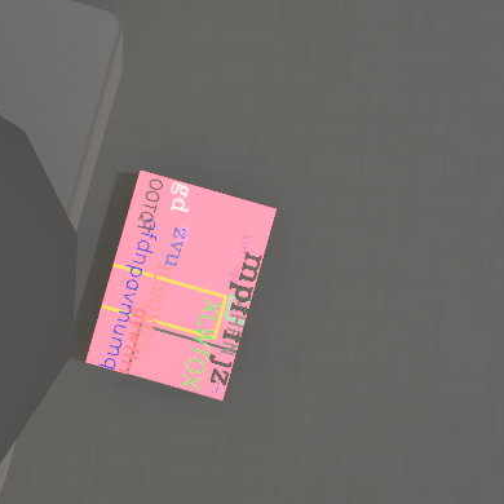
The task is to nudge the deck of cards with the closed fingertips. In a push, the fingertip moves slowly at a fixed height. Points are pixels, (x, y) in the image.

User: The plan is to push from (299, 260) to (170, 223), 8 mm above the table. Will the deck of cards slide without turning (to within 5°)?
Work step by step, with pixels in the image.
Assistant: In the image, it goes mostly left.
The center of mass is at (179, 283).
The push's line passes above the center of mass.
Pushing left, above the center of mass, turns it counterclockwise.
Answer: No.
